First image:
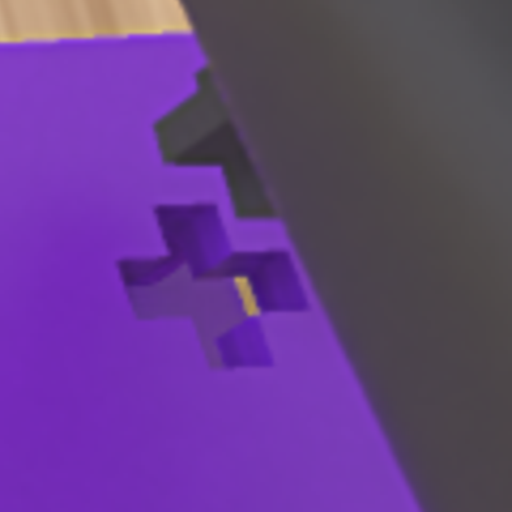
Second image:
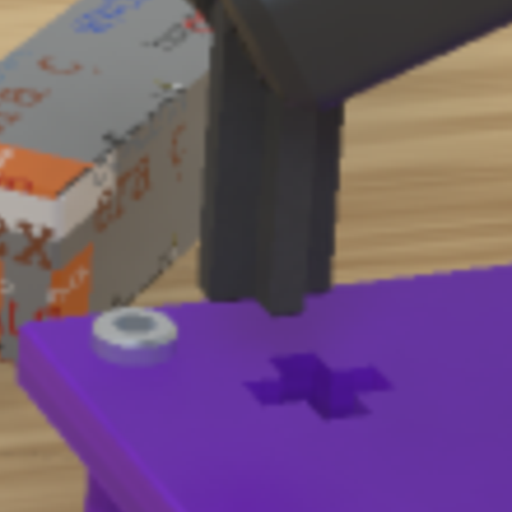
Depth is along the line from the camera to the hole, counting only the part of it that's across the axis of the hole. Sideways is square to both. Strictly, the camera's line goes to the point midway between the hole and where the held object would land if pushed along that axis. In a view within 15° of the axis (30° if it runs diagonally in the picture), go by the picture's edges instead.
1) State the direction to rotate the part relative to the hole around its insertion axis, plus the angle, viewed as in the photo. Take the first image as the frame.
counterclockwise, 4°

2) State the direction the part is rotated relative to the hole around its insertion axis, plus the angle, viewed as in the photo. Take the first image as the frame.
clockwise, 4°

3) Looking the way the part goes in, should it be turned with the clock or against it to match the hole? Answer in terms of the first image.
Against it

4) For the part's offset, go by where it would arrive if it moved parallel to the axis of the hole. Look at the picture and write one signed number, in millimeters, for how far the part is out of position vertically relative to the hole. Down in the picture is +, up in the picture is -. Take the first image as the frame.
-5 mm

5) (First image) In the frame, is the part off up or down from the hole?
up
